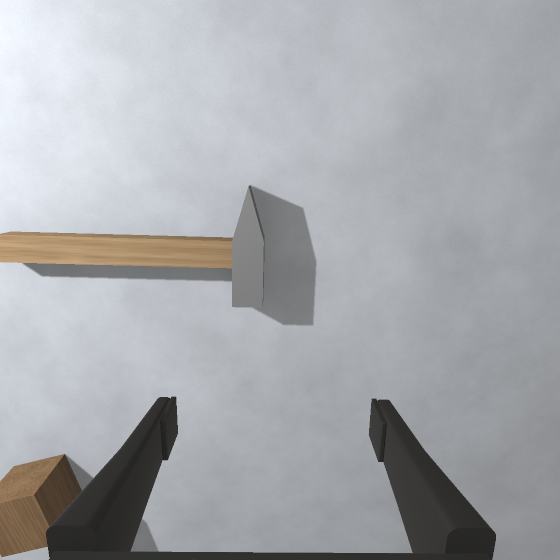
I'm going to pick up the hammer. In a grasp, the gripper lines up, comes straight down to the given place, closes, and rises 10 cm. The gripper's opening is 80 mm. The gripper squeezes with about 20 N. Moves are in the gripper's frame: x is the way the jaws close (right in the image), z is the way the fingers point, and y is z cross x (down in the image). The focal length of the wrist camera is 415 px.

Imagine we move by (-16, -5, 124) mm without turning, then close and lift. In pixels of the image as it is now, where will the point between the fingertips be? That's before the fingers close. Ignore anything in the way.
(252, 308)

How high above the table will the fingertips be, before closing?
27 mm

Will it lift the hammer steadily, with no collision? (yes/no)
no
